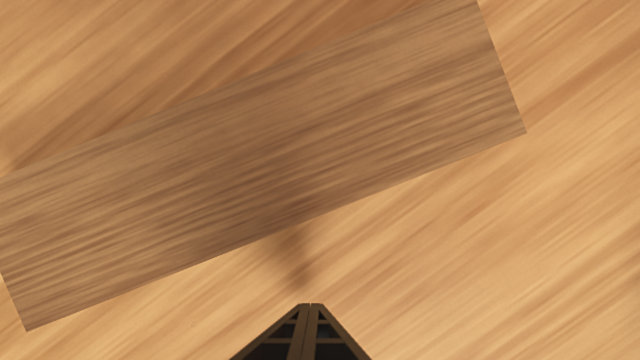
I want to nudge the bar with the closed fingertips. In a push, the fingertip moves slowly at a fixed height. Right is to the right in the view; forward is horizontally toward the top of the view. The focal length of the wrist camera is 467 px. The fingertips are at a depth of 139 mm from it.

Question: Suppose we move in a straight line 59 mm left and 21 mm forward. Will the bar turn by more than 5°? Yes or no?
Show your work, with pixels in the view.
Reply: The push goes from (310, 321) to (114, 250).
In the view, it goes mostly left.
The center of mass is at (249, 162).
The push's line passes below the center of mass.
Pushing left, below the center of mass, turns it clockwise.
Answer: Yes
